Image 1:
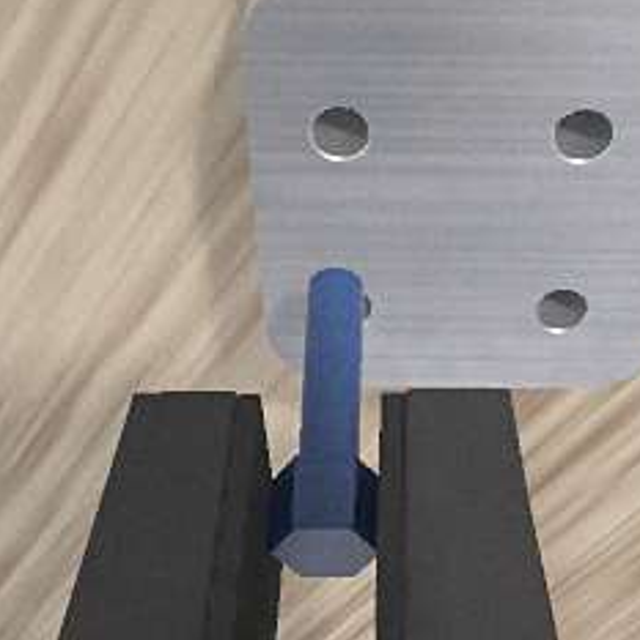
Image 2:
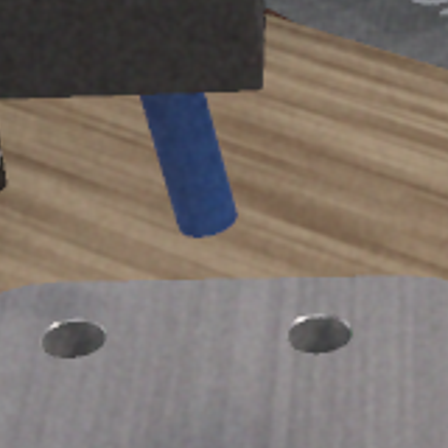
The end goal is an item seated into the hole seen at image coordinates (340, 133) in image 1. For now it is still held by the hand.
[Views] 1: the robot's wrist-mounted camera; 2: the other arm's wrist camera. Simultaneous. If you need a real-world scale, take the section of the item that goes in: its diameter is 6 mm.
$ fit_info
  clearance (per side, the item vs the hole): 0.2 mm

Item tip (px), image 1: [335, 286]
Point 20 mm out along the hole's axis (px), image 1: [332, 246]
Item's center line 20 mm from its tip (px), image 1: [329, 436]
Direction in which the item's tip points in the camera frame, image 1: [0.00, -0.82, 0.57]
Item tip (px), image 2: [207, 220]
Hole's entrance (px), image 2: [318, 333]
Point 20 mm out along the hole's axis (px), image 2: [307, 165]
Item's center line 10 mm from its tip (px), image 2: [183, 133]
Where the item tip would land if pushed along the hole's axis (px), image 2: [219, 334]
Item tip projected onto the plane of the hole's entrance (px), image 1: [340, 209]
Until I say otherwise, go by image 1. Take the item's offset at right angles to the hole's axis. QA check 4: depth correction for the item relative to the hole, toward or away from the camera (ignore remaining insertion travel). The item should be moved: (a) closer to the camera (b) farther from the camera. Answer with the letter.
a
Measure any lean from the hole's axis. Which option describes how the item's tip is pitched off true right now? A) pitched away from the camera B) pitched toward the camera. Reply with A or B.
B
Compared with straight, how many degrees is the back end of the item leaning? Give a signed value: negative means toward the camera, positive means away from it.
+8.4°
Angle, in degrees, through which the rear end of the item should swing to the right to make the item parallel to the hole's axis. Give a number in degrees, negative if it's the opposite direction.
-1.1
